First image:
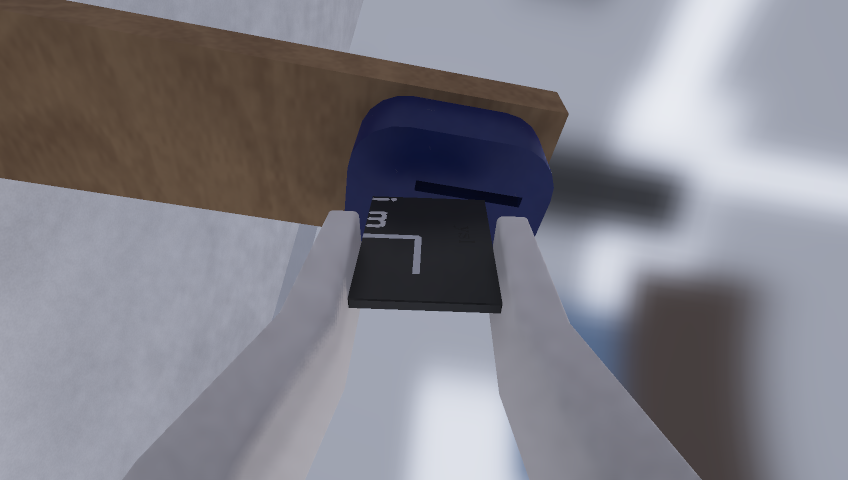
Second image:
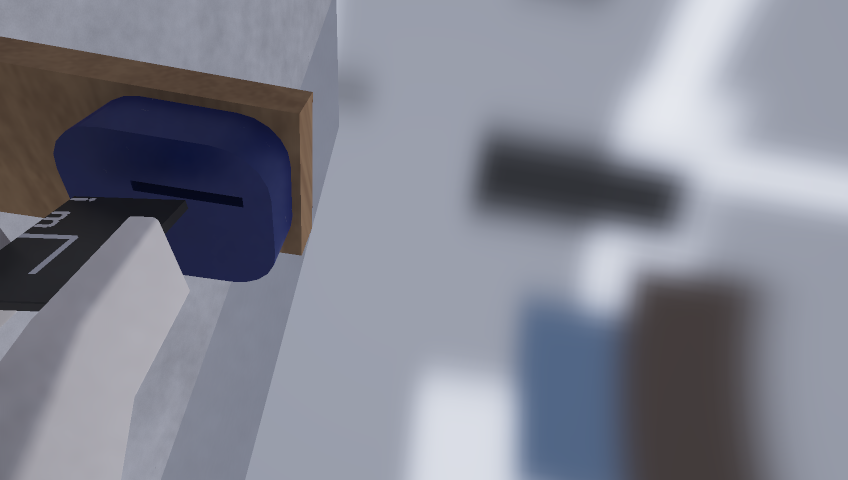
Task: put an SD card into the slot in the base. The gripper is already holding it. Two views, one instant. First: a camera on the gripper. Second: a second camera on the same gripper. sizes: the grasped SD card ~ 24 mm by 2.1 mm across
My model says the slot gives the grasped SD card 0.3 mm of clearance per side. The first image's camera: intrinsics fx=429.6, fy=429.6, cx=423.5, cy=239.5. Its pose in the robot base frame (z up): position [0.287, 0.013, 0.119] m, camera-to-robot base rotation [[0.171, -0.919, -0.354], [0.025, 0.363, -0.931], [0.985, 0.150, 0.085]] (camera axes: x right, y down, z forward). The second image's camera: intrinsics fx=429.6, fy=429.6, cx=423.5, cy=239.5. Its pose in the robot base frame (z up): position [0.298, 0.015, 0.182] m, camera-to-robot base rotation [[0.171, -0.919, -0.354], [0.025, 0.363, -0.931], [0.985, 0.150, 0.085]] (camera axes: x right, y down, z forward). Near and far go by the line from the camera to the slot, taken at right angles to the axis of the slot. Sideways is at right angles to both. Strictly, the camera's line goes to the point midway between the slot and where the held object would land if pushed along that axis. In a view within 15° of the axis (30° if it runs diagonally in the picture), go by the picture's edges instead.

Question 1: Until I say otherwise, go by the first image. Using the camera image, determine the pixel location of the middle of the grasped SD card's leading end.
[428, 201]
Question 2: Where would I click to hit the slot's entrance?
[468, 194]
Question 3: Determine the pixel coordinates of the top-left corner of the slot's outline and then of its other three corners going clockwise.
[416, 180], [522, 197], [518, 207], [414, 190]
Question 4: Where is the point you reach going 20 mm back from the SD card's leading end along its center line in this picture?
[426, 259]
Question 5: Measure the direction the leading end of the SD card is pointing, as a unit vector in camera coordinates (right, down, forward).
[0.03, -0.58, 0.81]
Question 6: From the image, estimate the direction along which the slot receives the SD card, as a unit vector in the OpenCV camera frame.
[0.03, -0.64, 0.77]
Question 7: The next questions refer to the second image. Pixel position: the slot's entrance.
[187, 194]
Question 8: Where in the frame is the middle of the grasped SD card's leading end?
[132, 201]
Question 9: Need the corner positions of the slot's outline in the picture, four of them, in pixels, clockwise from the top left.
[129, 180], [242, 197], [243, 207], [133, 190]
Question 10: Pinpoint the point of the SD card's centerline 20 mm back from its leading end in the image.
[67, 259]
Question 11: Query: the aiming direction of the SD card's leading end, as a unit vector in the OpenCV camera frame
[0.03, -0.58, 0.81]
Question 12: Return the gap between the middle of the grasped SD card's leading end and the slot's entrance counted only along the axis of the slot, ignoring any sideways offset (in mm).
6 mm
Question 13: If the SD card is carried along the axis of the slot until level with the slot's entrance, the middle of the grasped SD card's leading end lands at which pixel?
[146, 187]
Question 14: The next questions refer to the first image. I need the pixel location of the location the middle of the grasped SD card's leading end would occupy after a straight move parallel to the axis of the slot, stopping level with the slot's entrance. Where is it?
[429, 187]
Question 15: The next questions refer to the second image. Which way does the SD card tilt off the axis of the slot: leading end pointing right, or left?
Right
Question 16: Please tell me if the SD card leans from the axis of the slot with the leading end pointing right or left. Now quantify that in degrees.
Right, 3°
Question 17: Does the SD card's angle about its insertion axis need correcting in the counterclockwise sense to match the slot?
No.
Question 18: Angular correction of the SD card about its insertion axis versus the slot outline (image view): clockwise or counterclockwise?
clockwise
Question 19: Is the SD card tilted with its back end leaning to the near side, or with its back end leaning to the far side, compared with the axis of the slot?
Near side
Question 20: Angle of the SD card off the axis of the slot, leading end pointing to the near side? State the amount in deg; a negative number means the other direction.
-3
